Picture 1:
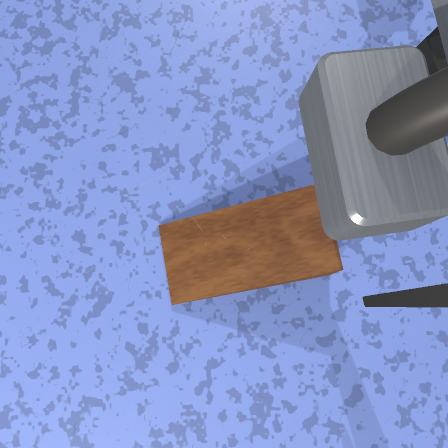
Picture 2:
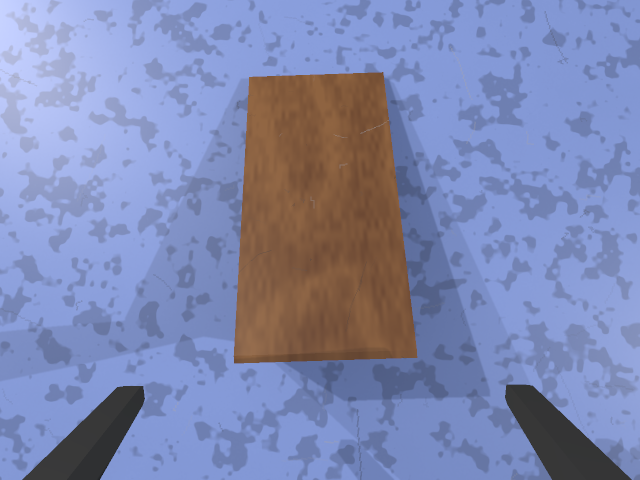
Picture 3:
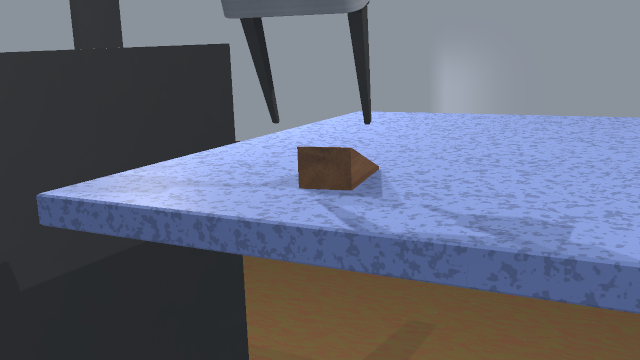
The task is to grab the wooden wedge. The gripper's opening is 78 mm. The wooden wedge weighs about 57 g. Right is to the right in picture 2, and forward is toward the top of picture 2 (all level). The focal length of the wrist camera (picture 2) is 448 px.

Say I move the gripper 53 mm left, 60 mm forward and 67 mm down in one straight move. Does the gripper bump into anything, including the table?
Yes

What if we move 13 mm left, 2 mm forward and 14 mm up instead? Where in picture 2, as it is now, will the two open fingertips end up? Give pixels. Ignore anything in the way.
(43, 399) and (462, 398)

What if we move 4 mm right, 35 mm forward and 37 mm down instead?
(210, 246) and (465, 244)

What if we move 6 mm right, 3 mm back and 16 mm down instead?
(191, 391) and (504, 389)

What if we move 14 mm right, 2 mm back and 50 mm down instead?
(247, 361) and (486, 360)

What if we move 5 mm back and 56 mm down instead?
(209, 368) and (439, 368)

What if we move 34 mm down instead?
(190, 364) and (457, 363)

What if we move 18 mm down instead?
(171, 375) and (477, 374)
